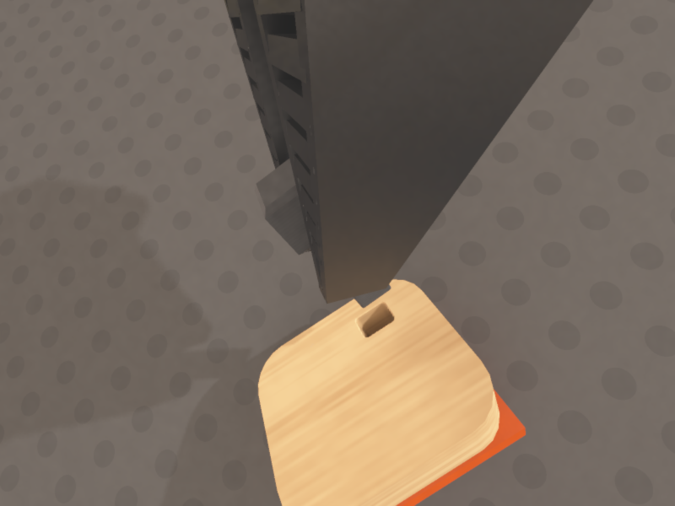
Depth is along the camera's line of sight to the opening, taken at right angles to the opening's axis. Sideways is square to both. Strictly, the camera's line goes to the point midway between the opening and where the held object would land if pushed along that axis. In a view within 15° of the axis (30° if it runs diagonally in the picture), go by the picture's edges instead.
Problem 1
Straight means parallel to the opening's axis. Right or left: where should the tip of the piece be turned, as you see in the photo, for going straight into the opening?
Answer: left
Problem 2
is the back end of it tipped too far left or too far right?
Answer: left
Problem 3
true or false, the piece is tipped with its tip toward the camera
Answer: true
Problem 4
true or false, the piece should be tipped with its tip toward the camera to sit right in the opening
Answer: false
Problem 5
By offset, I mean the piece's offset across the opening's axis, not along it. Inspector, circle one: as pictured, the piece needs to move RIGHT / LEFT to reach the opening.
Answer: Left
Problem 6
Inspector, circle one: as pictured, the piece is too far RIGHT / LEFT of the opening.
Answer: Right
